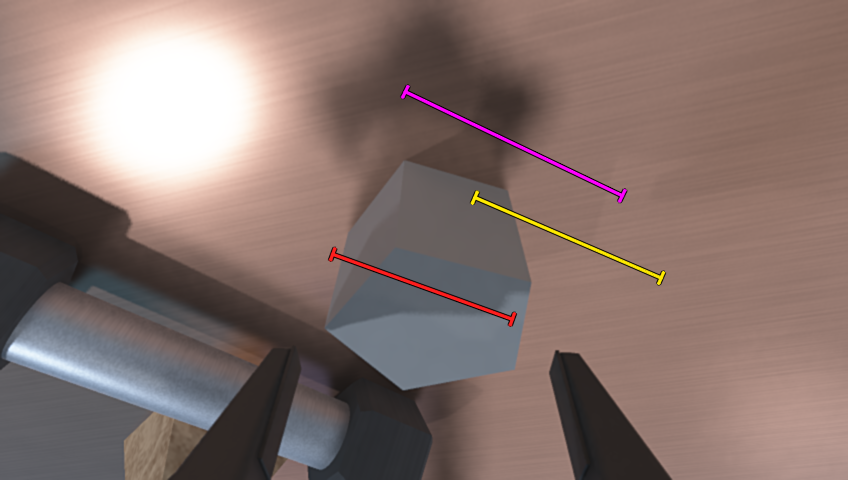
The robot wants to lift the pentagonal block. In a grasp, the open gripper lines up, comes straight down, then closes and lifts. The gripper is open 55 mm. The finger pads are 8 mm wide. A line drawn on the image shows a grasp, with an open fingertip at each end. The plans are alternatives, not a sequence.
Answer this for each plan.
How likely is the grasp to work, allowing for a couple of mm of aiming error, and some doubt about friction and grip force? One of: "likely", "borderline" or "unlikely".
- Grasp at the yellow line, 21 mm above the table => unlikely
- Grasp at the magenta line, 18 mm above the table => unlikely
